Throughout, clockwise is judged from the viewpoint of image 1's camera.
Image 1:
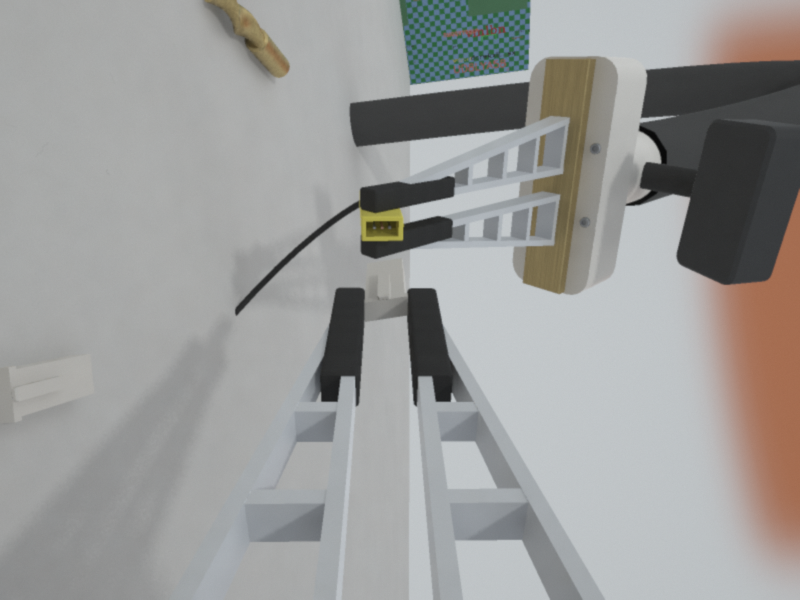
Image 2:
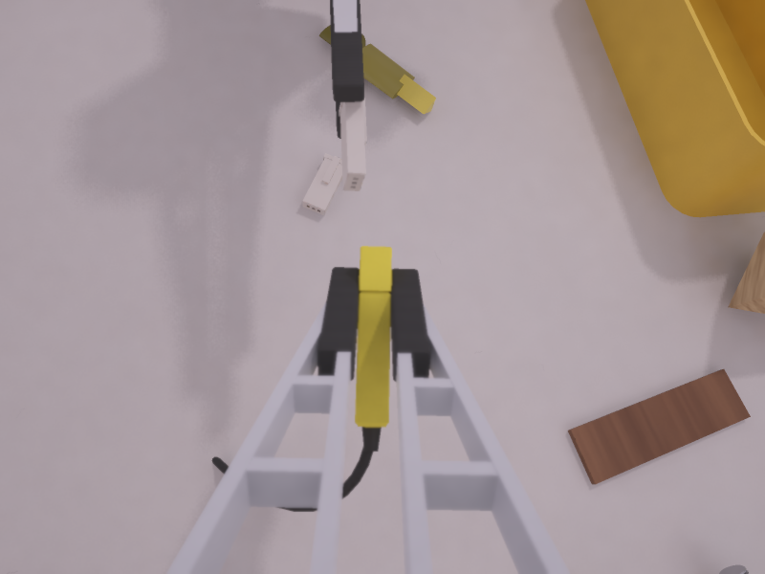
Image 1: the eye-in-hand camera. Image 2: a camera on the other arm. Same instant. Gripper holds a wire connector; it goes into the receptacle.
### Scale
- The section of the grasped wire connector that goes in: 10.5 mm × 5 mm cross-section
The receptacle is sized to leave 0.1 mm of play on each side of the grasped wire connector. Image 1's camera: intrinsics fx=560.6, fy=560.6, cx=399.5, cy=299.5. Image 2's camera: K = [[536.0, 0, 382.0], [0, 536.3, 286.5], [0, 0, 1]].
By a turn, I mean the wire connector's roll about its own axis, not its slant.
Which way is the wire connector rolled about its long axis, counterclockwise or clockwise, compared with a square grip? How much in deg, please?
Counterclockwise, 10°
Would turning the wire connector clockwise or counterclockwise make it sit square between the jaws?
Clockwise
